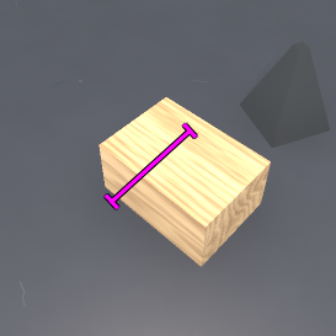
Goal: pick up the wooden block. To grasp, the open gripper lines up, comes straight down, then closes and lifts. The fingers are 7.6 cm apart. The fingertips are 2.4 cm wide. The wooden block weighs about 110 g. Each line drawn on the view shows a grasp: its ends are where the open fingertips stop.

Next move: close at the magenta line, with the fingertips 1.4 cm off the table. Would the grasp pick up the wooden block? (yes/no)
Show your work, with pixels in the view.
Open fingertips: [111, 201] and [189, 130]
Way in: clear.
The fingers overlap it by 2.6 cm from their tips.
Width at the pads: 5.8 cm
Once gripped, the pads press on it head-on.
Weight: about 110 g
Center of mass: [182, 175], 2.3 cm horizontally from the middle of where it's gripped
The pads can hold that.
Answer: yes
